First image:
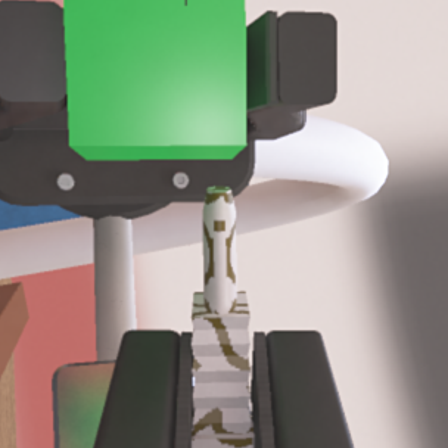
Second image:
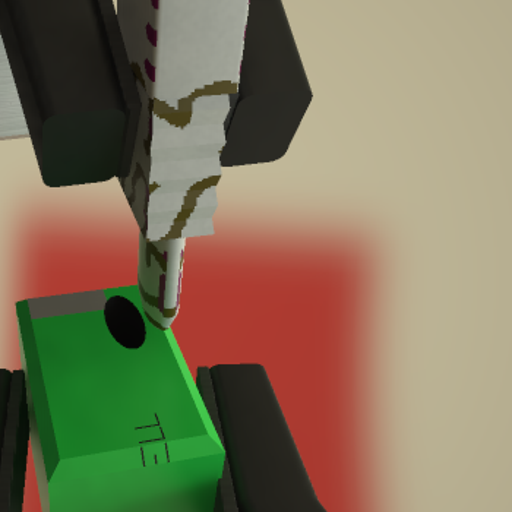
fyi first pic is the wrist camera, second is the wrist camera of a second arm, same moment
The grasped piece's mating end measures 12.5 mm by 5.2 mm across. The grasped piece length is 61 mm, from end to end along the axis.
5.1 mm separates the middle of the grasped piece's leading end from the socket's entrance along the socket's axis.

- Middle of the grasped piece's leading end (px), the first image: (218, 189)
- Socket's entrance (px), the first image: (193, 157)
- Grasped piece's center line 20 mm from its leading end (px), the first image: (220, 314)
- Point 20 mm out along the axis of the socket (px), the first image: (196, 290)
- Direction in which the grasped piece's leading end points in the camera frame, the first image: [-0.01, -0.98, -0.19]
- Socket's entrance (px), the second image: (124, 321)
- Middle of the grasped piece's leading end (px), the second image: (156, 310)
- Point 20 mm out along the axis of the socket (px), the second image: (126, 210)
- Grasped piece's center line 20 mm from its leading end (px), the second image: (164, 193)
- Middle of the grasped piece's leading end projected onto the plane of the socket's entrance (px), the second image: (154, 336)
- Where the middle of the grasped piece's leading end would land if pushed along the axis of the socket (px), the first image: (218, 156)

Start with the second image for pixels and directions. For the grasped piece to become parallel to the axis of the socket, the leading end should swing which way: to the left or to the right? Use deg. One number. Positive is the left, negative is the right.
-1

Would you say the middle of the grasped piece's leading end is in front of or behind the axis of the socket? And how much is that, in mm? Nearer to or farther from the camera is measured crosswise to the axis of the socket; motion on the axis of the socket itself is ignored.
3.4 mm in front

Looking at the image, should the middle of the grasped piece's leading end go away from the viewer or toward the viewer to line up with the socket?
Away

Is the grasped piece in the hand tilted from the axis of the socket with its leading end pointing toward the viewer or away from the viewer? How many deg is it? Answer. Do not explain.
2° away

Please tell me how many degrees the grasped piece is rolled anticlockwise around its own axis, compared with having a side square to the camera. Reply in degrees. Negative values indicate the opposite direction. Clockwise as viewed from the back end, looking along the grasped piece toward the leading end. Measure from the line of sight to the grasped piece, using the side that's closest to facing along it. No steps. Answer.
18

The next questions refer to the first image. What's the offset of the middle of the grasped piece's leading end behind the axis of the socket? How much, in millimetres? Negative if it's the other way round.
4.5

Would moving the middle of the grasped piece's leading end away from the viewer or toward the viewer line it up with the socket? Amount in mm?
4.5 mm toward
